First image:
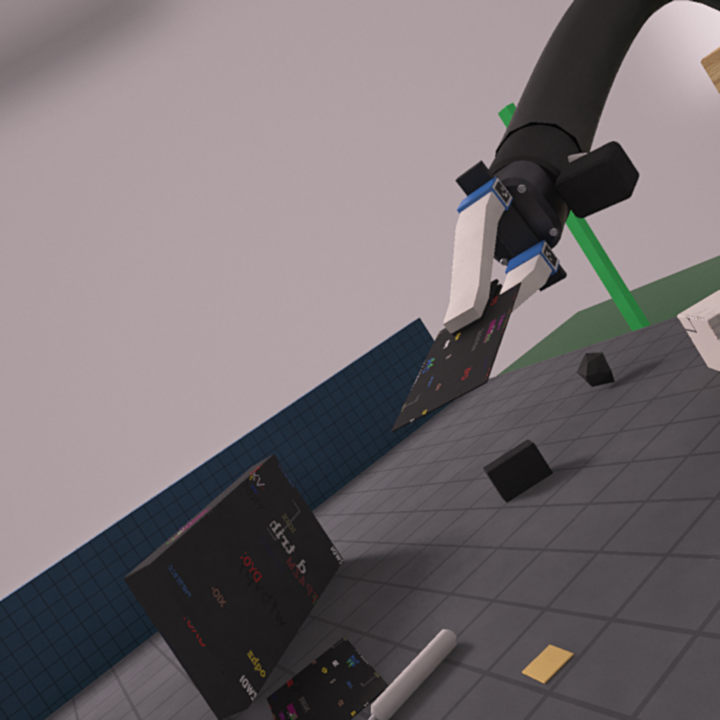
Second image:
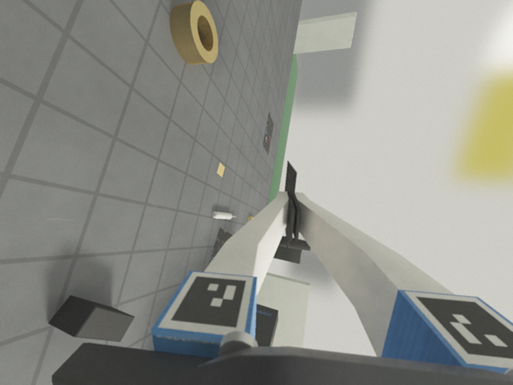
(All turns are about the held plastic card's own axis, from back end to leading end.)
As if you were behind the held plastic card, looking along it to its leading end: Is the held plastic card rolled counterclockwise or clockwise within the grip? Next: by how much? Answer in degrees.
2° clockwise

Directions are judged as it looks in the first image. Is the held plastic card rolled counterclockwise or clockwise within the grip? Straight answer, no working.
Counterclockwise

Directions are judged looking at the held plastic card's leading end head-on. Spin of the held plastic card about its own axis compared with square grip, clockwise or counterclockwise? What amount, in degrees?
2° counterclockwise
